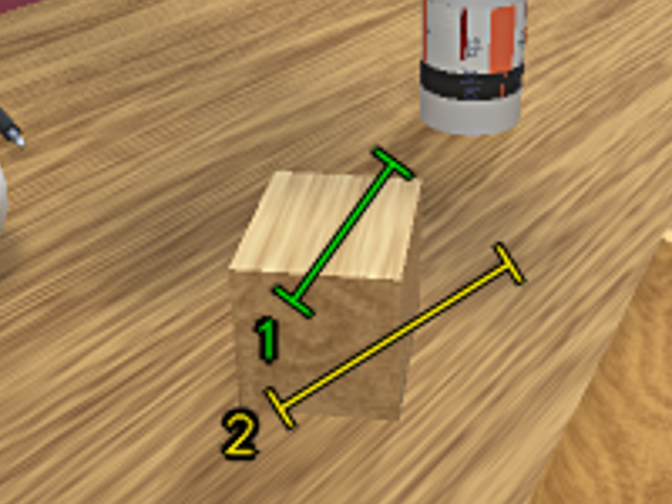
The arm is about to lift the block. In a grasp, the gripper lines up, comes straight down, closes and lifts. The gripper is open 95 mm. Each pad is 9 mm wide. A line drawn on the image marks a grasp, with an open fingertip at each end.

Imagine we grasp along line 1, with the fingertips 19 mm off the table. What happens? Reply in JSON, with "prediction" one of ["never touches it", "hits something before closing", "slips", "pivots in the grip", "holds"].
{"prediction": "hits something before closing"}
